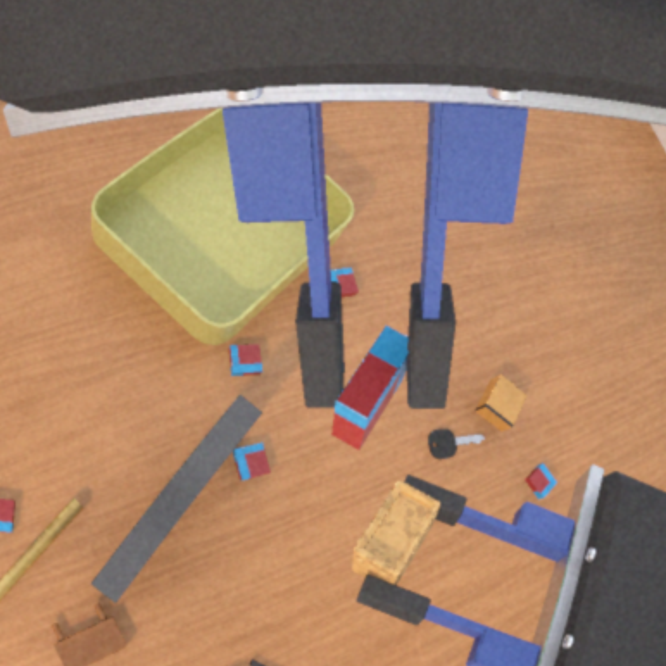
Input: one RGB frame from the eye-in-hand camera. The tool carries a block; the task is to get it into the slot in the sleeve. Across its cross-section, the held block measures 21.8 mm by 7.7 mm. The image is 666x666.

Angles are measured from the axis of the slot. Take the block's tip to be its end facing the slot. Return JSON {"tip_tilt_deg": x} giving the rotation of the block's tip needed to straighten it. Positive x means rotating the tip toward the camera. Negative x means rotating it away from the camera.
{"tip_tilt_deg": 10}

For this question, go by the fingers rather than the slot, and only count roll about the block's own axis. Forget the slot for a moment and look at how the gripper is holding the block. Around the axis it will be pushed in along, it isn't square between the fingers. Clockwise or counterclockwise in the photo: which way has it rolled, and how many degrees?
clockwise, 29 degrees

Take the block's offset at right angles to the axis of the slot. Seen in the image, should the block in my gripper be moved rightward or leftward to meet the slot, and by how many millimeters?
Rightward, 14 mm

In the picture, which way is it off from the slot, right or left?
left

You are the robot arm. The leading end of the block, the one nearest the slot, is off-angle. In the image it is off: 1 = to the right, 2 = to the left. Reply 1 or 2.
2
